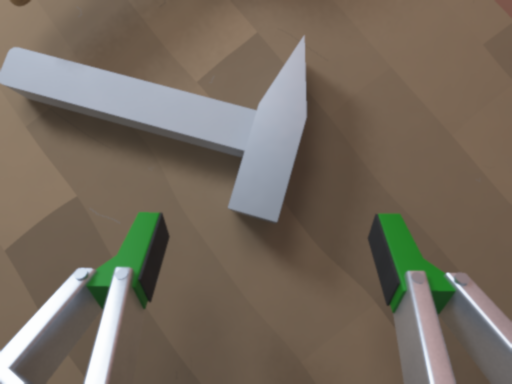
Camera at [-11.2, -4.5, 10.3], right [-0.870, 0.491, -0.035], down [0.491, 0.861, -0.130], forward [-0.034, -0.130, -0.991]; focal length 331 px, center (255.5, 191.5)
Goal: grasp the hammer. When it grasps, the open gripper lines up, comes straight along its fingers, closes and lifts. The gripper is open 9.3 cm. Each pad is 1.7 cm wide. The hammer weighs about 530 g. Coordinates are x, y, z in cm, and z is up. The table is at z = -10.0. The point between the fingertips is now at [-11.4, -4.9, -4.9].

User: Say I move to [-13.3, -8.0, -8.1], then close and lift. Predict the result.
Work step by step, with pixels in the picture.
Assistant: Open fingertips: [186, 161] and [351, 161]
Their height above the table: 1.9 cm
Way in: clear.
The fingers overlap it by 2.2 cm from their tips.
Width at the pads: 3.3 cm
Once gripped, the pads press on it head-on.
Weight: about 530 g
Center of mass: [260, 142]
The pads can hold that.
Answer: It's held firmly, and lifts cleanly.
